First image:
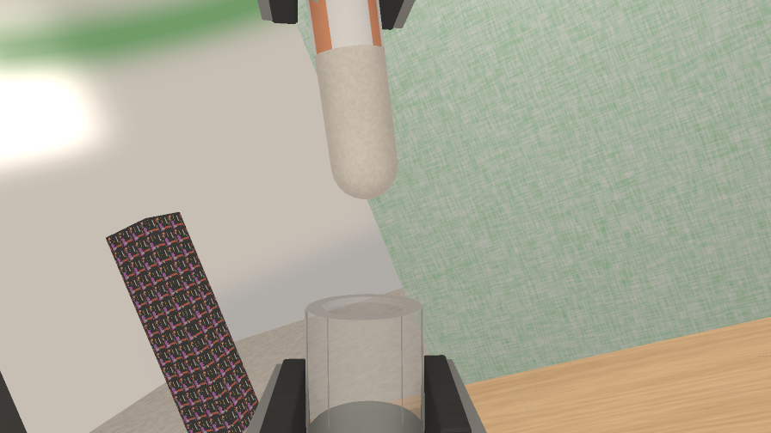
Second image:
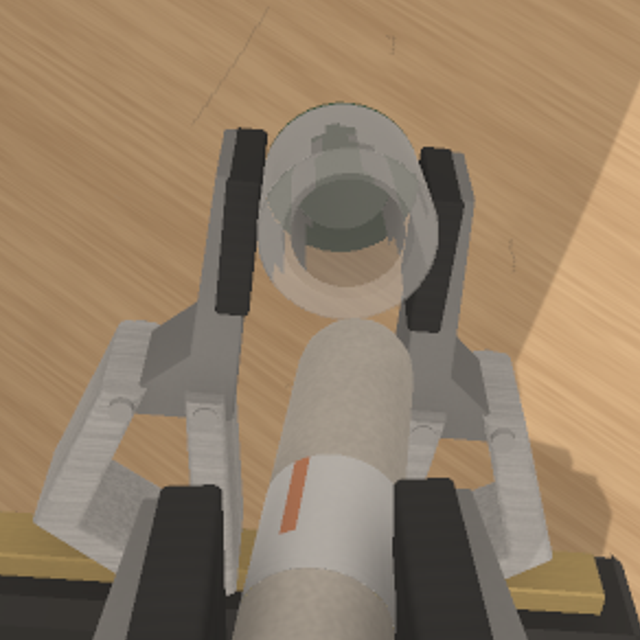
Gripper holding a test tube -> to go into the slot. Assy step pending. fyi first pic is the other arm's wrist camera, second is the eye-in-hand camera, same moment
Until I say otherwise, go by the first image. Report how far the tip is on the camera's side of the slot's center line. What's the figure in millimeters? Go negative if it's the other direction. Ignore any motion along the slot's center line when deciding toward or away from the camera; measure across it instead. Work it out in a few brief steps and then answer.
The first image: tip at (368, 198), slot at (364, 305)
The second image: tip at (360, 344), slot at (348, 236)
Let g be the gap along the axis, d the offset away from the first image's camera, and s the offset to the right in the first image
s ≈ 1.3 mm
In the first image it looks 23.4 mm out along the axis: 0.98 g + 0.22 d = 23.4
In the second image it looks 14.3 mm out along the axis: 0.35 g - 0.91 d + 0.22 s = 14.3
Solving: g = 25.2 mm, d = -5.7 mm
Answer: 5.7
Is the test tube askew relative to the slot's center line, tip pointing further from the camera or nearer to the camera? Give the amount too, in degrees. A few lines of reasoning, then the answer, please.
If it were straight, the test tube would be seen about 91° from end-on
It's seen about 82° from end-on
Its back end leans 91 - 82 = 9° nearer to the camera, so its tip points further from the camera
Answer: Further, 9°
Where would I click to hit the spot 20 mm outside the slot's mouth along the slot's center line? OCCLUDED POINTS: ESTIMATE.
(363, 221)
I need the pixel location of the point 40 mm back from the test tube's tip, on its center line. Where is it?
(343, 7)
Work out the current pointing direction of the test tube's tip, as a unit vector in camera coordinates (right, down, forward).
[0.12, 0.98, 0.18]
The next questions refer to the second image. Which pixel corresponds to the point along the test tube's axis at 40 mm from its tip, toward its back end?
(323, 576)
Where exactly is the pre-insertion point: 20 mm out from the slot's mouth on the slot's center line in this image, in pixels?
(354, 287)
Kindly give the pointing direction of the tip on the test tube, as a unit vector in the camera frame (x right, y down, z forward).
[0.08, -0.38, 0.92]
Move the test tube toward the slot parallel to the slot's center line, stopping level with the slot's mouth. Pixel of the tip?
(351, 272)
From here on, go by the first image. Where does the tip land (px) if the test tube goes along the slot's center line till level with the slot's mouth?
(370, 310)
